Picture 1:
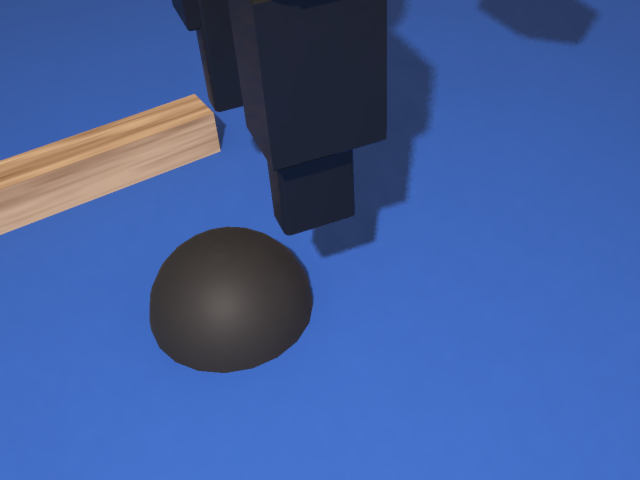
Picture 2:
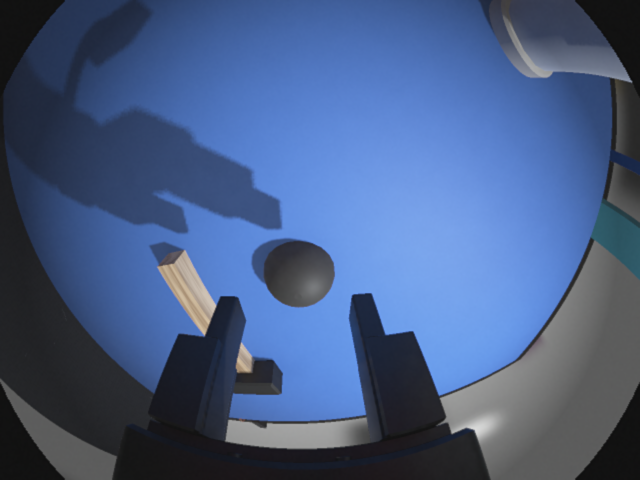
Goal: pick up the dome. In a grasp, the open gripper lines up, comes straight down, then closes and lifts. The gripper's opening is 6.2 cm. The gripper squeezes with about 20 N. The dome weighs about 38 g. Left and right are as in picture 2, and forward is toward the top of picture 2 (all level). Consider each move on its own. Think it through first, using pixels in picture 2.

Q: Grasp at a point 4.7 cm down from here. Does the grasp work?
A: Open fingertips: (256, 263) and (339, 261)
Their height above the table: 2.0 cm
Way in: clear.
The fingers overlap it by 0.8 cm from their tips.
They meet a corner or a slope.
That's too steep for friction to hold.
Answer: No

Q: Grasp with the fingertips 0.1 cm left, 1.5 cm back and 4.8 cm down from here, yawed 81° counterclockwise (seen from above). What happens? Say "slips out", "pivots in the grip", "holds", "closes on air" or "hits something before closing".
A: Open fingertips: (294, 304) and (302, 243)
Their height above the table: 1.9 cm
Way in: a finger hits the dome at (298, 307).
Answer: hits something before closing
